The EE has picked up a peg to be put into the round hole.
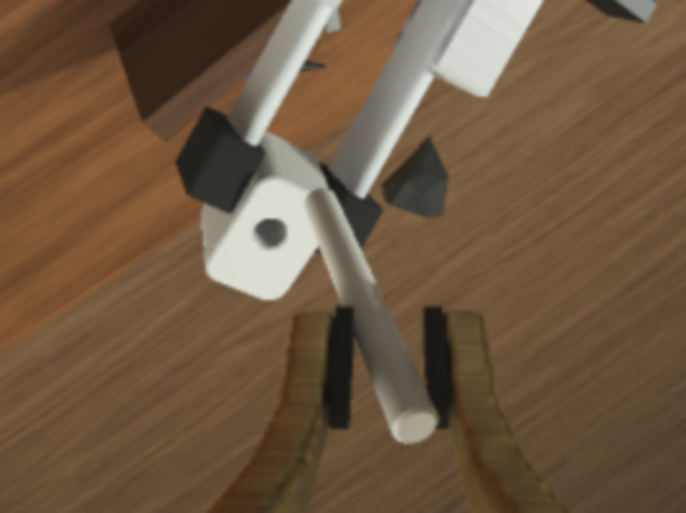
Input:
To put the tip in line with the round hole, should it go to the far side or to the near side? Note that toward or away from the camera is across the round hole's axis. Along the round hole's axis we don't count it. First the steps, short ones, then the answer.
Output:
Tip at [319, 201], round hole at [270, 234]
Gap along the axis ≈ 21.3 mm
Pushed straight in, it lands at [301, 149]
Its miss has a component of 73.3 px to the near side
Scale that way ≈ 4.33 px/mm
Offset = 73.3 / 4.33 = 16.9 mm
Answer: Far side
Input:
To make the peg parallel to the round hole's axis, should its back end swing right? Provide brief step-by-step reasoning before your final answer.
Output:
Tip at [319, 201]
50 mm back along its center line: [410, 412]
If it were straight, that would be at [391, 405]
The difference has a component of 17.1 px right
At about 8.41 px/mm, that's 17.1 / 8.41 = 2.0 mm
Its back end leans asin(2.0 / 50) = 2° that way, so its tip points left
Answer: No
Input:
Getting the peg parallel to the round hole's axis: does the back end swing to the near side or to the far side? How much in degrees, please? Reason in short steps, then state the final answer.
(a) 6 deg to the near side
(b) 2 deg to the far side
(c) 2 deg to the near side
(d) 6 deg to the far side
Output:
If it were straight, the peg would be seen about 31° from end-on
It's seen about 33° from end-on
Its back end leans 33 - 31 = 2° to the far side, so its tip points to the near side
Answer: c
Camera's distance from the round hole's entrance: 16.5 cm
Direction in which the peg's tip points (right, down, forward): [-0.29, -0.44, 0.85]
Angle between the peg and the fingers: 17 deg
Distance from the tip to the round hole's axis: 19.9 mm
